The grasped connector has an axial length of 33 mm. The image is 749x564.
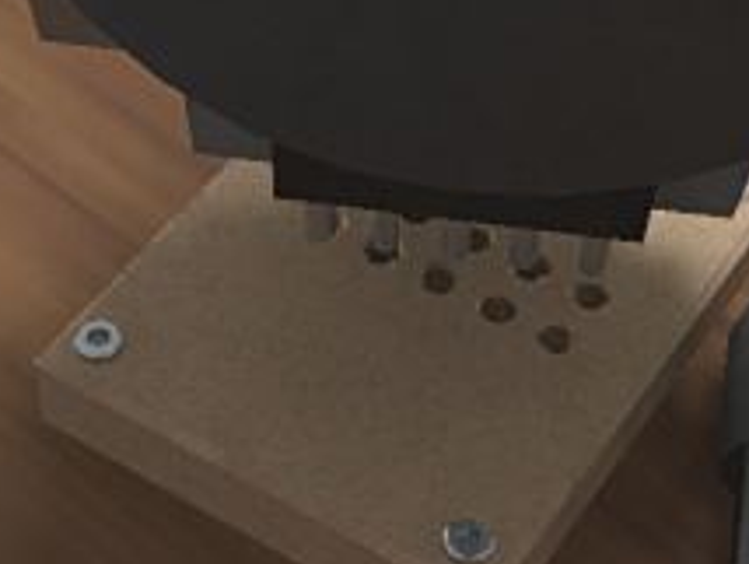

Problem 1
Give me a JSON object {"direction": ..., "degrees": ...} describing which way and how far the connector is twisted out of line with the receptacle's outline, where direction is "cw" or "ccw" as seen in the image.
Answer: {"direction": "ccw", "degrees": 25}
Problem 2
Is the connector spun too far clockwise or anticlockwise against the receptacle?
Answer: anticlockwise
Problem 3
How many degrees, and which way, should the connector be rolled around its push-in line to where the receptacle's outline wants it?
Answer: 25° clockwise.
